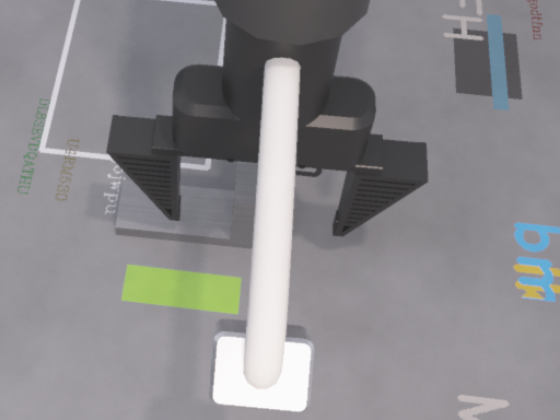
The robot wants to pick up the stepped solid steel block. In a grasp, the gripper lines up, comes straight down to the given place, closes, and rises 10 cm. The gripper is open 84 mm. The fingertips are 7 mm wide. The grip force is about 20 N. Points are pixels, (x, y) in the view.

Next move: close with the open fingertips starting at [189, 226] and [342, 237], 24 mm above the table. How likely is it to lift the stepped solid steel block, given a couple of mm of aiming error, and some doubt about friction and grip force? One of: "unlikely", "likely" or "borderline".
borderline
